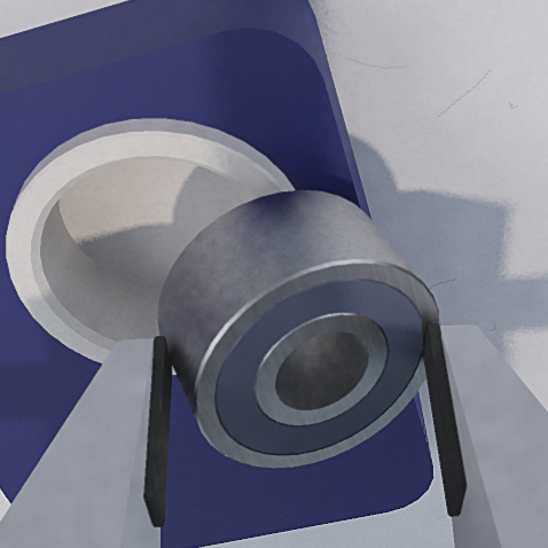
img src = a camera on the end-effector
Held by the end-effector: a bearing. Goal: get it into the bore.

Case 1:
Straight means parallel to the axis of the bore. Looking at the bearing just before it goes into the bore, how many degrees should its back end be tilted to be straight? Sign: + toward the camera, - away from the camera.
-2°
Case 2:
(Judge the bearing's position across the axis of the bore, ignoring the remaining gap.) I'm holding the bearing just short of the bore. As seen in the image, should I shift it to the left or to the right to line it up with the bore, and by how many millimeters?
To the left, 15.0 mm
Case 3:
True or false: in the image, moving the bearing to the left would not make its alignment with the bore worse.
True
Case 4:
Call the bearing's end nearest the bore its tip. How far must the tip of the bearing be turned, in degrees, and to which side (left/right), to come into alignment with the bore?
20 degrees, right
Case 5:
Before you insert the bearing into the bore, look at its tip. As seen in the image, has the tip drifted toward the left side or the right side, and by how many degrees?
The left side, 20 degrees
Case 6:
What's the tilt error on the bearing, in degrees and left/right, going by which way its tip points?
20° left
